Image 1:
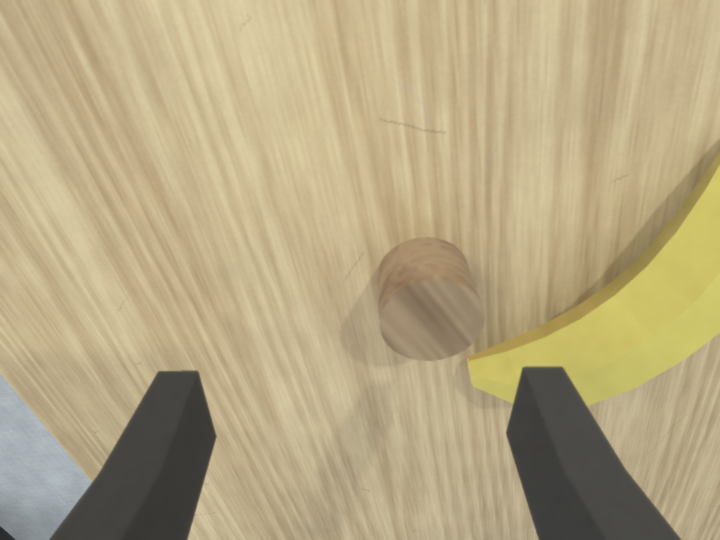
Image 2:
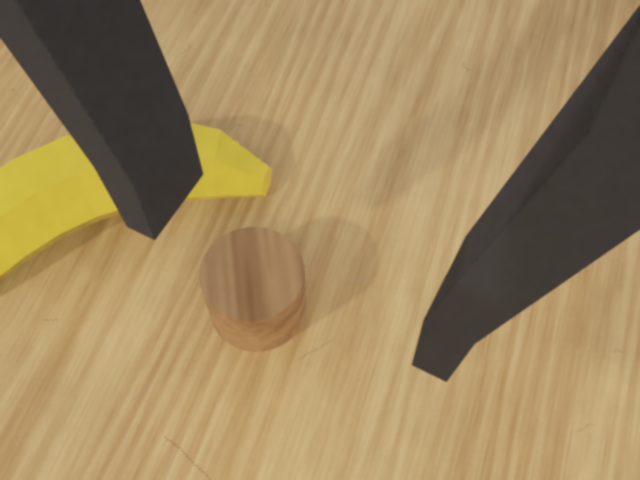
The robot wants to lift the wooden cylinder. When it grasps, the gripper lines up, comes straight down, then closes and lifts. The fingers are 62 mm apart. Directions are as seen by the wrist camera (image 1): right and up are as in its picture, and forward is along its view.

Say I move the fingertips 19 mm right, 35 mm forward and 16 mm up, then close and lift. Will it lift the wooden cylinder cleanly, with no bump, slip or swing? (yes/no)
yes

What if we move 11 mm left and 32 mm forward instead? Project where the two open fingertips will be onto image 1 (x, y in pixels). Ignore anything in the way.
[205, 372] and [436, 370]

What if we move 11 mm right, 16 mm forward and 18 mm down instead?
[274, 462] and [536, 459]
